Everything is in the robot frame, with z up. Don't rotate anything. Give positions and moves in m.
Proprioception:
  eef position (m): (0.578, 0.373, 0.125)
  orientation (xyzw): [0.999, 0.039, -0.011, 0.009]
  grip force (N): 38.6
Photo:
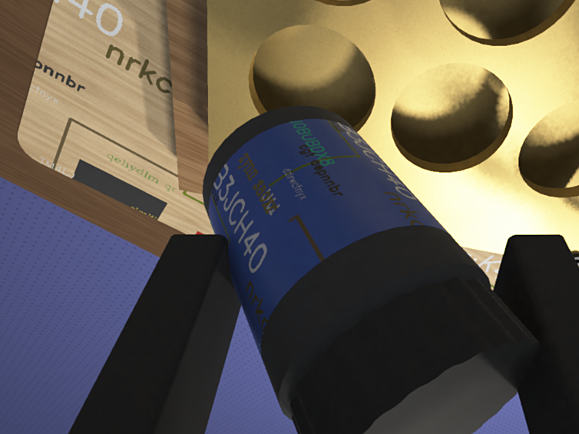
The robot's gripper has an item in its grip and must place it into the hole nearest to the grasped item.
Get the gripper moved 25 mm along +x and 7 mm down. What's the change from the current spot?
(0.025, 0.000, -0.007)

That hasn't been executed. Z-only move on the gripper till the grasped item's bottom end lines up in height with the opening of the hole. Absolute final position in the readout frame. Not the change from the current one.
(0.578, 0.373, 0.074)
